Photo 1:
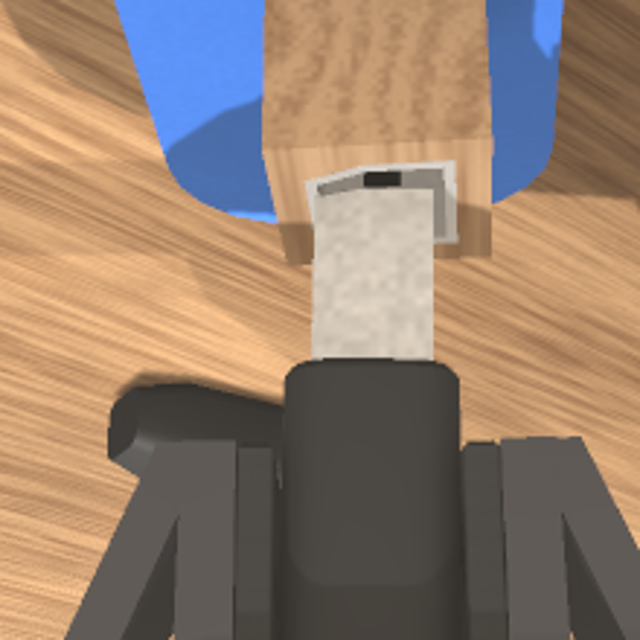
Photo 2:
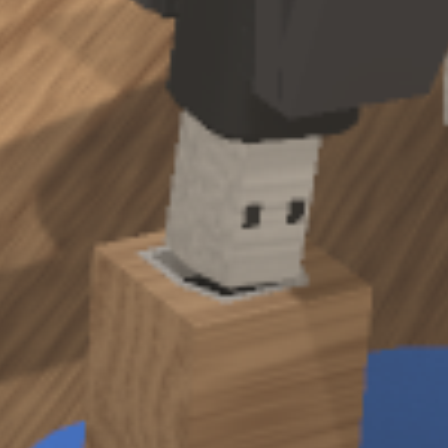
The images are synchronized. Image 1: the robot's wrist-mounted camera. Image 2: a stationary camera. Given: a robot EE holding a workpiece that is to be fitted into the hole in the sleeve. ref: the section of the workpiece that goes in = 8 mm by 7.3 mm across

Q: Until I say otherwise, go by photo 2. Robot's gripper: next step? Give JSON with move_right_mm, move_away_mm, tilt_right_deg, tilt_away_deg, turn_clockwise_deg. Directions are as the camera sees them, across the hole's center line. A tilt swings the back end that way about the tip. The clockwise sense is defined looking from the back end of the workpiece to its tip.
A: {"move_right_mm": -0.4, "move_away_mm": 0.5, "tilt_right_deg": -4, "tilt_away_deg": -1, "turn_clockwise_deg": -3}
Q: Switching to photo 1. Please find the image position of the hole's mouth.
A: (382, 206)
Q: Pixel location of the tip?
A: (373, 213)
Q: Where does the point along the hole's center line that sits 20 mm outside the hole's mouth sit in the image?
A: (388, 499)
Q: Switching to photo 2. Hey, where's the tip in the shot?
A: (237, 263)
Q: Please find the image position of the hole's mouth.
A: (231, 266)
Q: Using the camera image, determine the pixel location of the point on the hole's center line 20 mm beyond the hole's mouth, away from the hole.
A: (248, 7)
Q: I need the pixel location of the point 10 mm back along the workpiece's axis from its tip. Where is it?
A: (256, 136)
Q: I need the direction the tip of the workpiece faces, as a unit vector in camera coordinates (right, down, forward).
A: [-0.07, 0.91, 0.41]
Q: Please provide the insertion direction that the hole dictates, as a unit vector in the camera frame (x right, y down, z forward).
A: [0.01, 0.91, 0.41]
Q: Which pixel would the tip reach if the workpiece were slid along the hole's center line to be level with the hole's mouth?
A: (236, 269)
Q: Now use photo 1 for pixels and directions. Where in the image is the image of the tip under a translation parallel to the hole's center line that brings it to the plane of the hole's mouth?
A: (373, 207)
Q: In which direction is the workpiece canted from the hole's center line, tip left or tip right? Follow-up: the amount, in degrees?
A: 1° right
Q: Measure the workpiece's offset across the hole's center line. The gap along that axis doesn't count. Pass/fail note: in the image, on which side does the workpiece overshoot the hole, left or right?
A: Left
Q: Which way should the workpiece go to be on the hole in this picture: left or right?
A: right
